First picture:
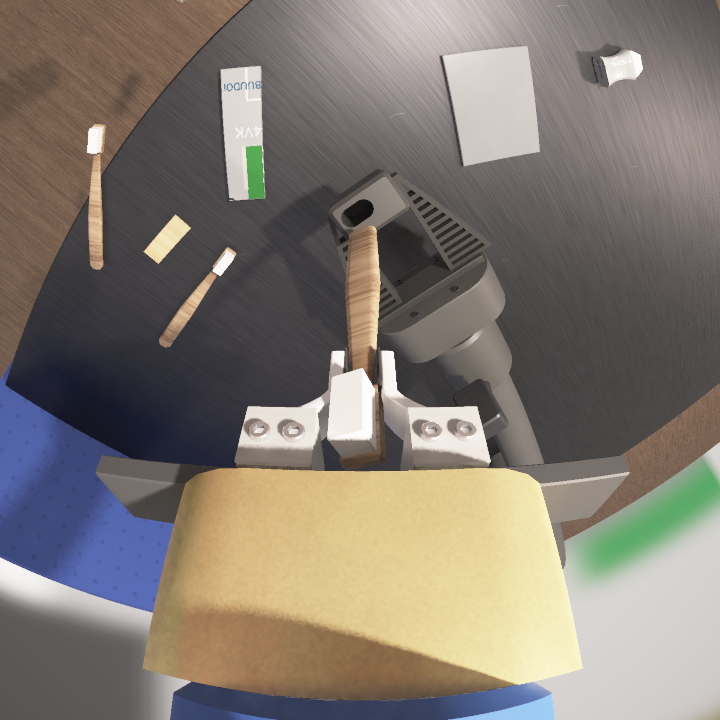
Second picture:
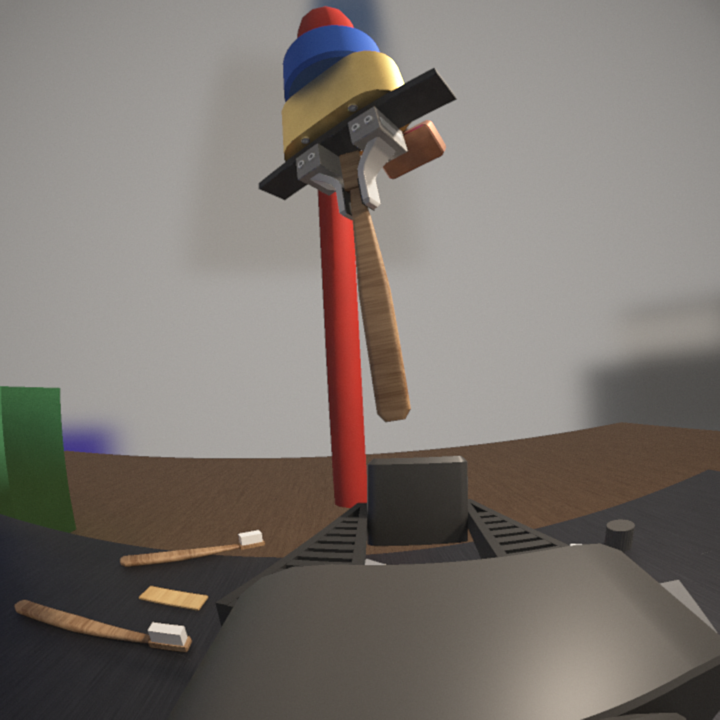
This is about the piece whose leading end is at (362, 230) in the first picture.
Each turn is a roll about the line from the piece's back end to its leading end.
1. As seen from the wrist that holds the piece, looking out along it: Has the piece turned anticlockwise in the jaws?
Yes
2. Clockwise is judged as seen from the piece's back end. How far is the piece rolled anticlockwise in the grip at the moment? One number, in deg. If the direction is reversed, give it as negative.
22.6
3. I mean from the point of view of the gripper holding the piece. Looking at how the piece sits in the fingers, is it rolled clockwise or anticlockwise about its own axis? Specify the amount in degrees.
22.6 deg anticlockwise
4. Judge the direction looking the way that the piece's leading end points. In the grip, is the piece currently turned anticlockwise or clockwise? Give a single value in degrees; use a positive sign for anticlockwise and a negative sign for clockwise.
22.6
